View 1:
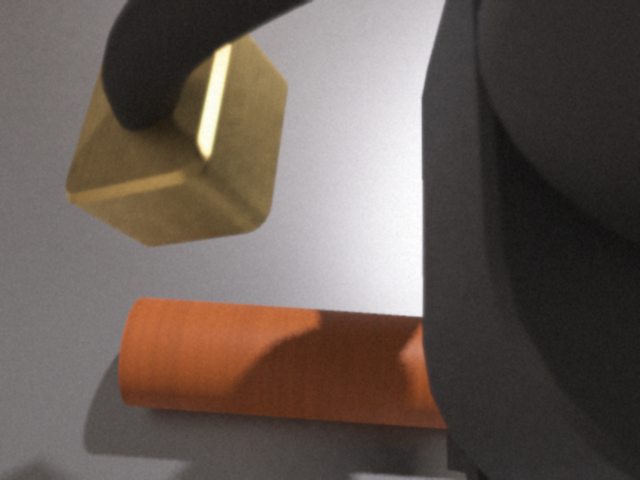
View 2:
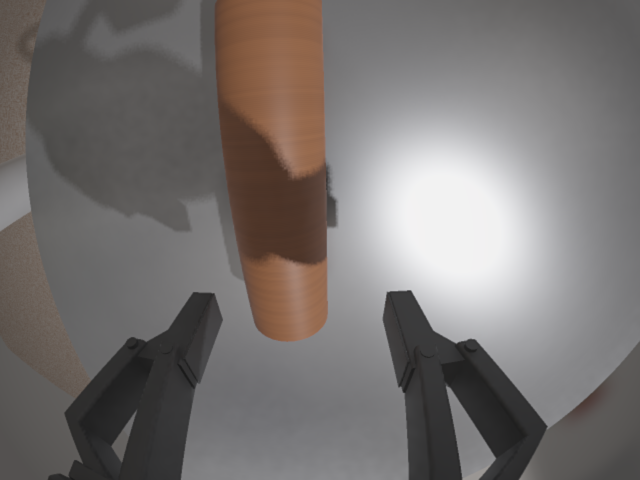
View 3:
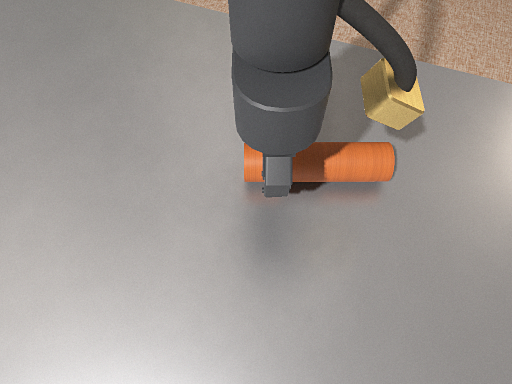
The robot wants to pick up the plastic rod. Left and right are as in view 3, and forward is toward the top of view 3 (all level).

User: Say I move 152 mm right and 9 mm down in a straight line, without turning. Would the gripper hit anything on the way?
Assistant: No.
